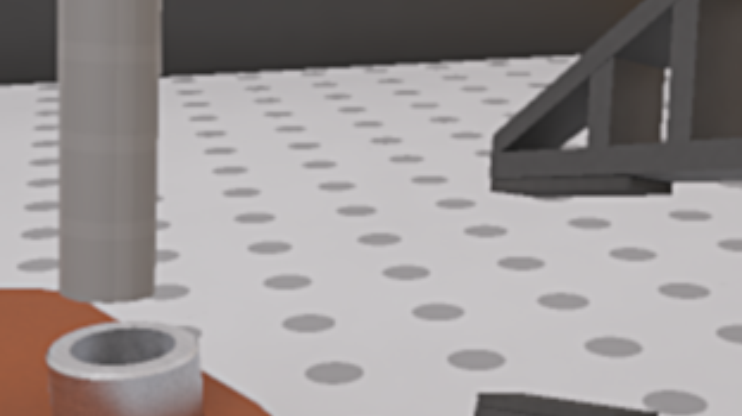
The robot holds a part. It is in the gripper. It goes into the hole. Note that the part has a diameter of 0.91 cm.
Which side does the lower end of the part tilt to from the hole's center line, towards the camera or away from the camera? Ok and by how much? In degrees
Towards, 3.4 deg
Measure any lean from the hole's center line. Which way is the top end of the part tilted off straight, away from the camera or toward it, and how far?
Away from the camera, 3.4 degrees
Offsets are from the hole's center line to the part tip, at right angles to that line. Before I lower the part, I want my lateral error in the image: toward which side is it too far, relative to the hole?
The left.
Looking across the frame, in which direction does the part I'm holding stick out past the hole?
To the left.
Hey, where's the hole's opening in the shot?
x=123, y=346
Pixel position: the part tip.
x=107, y=290
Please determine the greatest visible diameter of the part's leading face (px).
97 px
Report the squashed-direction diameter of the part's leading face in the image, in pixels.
25 px
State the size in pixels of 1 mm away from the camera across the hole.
3.6
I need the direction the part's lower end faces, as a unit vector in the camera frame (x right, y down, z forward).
[-0.05, 0.97, 0.24]
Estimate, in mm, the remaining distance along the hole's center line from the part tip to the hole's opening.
6 mm
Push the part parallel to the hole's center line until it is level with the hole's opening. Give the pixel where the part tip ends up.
x=112, y=353
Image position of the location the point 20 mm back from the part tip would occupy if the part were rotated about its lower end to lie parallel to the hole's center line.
x=91, y=82
